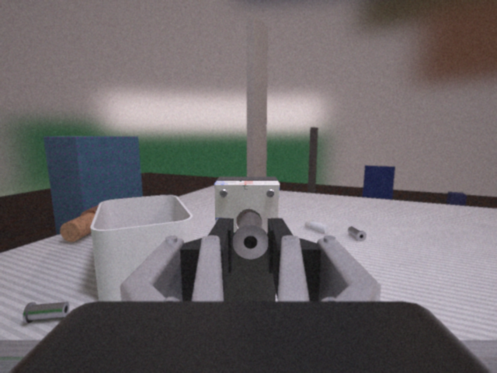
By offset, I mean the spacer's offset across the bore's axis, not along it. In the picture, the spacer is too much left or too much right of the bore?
Too much right

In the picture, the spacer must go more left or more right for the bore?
More left

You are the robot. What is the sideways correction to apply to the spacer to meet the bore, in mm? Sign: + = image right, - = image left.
-1 mm
